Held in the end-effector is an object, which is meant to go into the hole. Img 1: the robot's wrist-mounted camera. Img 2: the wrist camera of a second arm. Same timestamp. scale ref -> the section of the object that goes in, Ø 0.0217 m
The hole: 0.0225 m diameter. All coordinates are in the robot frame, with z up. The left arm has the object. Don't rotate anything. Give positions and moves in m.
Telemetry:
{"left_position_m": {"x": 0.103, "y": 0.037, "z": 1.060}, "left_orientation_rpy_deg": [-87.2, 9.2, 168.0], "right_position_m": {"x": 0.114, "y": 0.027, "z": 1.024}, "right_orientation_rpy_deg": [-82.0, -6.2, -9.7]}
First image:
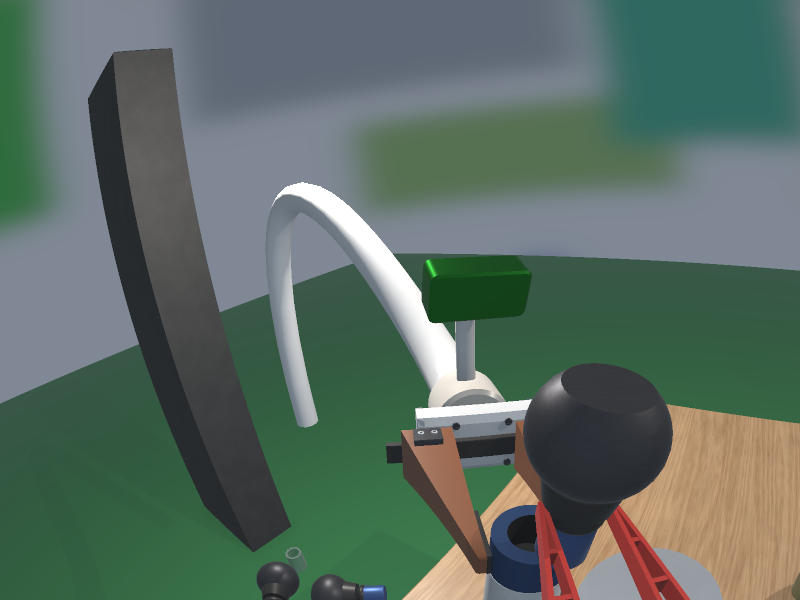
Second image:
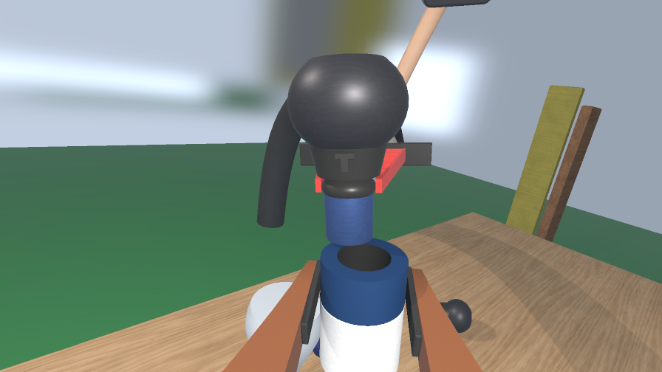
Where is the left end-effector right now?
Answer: {"x": 0.103, "y": 0.037, "z": 1.060}
